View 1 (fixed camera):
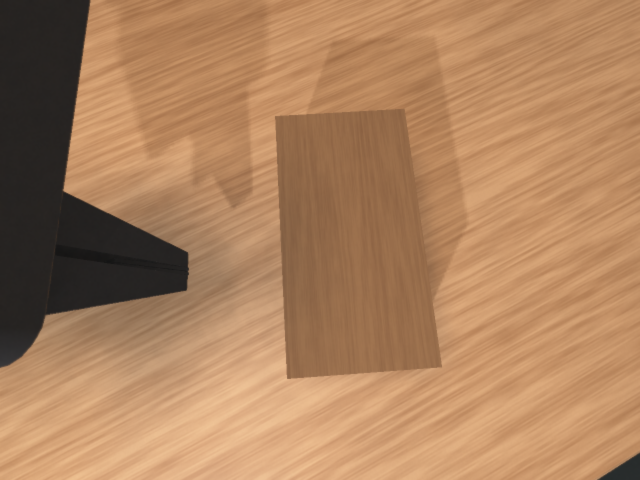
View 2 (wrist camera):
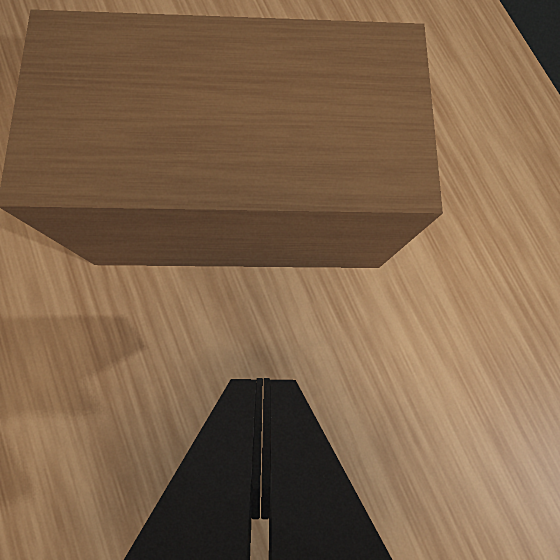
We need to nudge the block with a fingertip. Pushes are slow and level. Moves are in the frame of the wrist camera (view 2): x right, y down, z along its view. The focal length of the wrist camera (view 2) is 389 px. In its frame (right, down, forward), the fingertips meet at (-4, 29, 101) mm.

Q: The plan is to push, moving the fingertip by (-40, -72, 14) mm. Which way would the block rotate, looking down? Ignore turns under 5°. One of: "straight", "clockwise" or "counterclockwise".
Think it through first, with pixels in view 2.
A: The push goes from (263, 391) to (129, 134).
In view 2, it goes mostly up.
The center of mass is at (235, 161). Projected to the push's height, it's at (232, 139).
The push's line passes left of the center of mass.
Pushing up, left of the center of mass, turns it clockwise.
Answer: clockwise

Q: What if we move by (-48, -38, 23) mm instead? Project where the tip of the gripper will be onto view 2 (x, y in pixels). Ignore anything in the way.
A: (115, 252)

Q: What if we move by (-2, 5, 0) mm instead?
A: (255, 411)

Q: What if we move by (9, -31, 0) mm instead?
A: (297, 270)
